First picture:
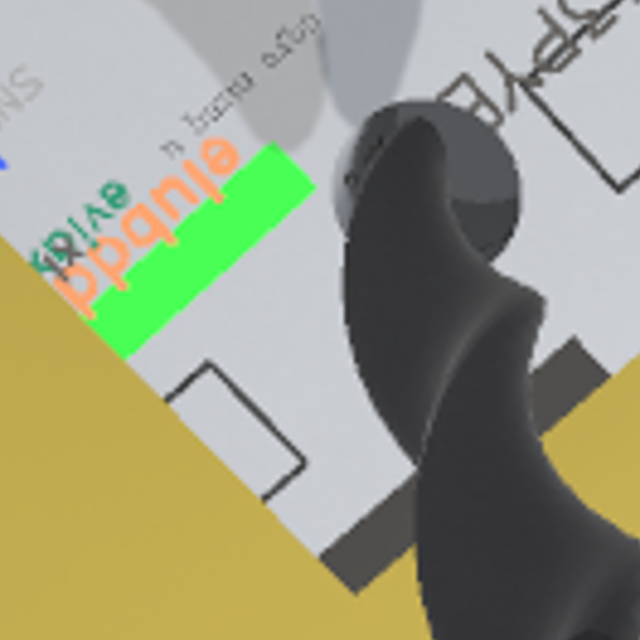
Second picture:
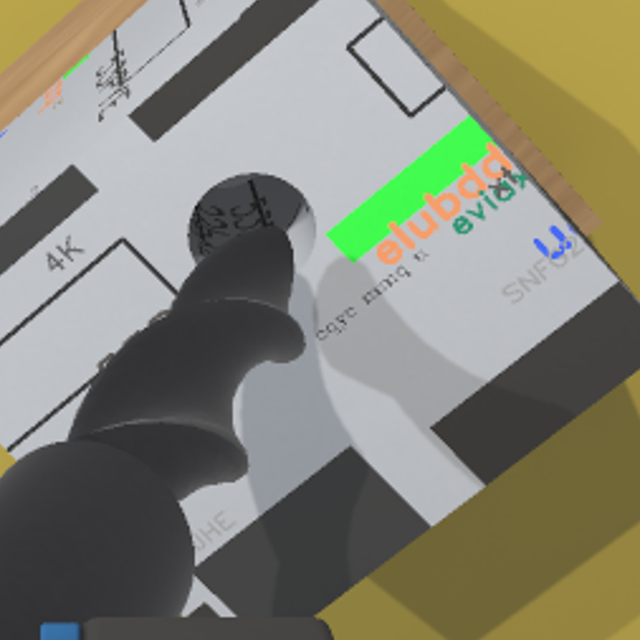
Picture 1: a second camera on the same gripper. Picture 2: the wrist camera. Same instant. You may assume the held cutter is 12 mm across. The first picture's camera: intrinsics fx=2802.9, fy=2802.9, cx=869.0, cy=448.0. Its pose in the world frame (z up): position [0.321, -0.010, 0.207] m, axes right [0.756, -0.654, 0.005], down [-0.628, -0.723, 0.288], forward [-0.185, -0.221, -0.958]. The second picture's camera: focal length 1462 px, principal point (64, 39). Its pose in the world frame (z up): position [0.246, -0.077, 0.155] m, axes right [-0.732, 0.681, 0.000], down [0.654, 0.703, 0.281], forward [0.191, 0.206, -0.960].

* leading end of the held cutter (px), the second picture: (263, 285)
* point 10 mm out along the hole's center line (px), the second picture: (264, 276)
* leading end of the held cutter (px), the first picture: (405, 200)
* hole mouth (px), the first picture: (426, 193)

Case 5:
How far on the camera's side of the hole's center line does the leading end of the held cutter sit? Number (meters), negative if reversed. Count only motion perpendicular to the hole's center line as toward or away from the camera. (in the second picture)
-0.0013

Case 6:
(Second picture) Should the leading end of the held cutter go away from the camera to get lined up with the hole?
no
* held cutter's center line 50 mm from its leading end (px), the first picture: (545, 600)
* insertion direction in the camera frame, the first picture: [0.00, -0.29, 0.96]
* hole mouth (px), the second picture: (251, 233)
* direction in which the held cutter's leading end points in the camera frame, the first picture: [-0.28, -0.48, 0.83]
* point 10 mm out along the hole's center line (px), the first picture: (404, 224)

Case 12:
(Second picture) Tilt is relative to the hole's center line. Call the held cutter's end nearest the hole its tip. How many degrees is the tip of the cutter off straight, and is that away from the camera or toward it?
16.8°, away from the camera

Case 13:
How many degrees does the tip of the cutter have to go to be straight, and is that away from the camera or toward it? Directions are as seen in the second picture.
16.8°, toward the camera

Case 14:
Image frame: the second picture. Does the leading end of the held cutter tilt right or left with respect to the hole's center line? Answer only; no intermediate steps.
right
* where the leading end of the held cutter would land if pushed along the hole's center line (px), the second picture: (252, 245)
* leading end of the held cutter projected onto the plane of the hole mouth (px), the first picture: (425, 173)
